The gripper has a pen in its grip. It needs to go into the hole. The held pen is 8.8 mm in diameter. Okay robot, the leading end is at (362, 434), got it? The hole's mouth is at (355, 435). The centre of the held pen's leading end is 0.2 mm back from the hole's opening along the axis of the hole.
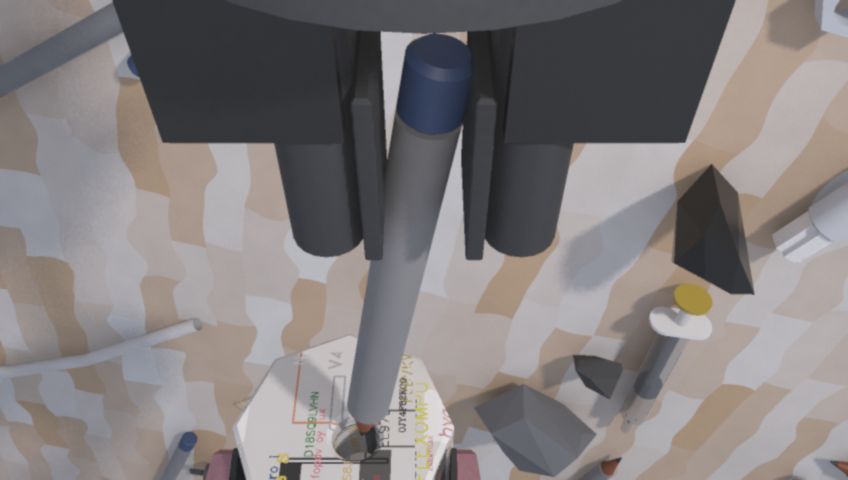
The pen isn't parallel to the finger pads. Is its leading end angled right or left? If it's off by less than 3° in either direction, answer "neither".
Left

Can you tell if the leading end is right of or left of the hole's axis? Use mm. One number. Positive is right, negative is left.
+1.5

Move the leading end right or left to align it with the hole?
Left
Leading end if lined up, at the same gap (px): (355, 435)
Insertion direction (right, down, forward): [0.00, 0.64, 0.76]

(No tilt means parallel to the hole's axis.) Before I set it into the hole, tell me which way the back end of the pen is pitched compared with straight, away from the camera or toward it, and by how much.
Toward the camera by 2°

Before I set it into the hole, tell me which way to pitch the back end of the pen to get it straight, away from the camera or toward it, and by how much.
Away from the camera by 2°

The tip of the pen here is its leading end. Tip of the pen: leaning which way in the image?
Left

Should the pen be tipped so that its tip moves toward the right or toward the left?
Its tip should move toward the right.
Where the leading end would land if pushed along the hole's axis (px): (362, 434)
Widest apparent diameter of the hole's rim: 49 px
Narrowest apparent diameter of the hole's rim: 44 px
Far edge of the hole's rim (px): (352, 414)
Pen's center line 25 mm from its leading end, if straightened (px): (354, 376)
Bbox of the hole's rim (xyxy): [331, 413, 379, 458]
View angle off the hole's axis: 26°
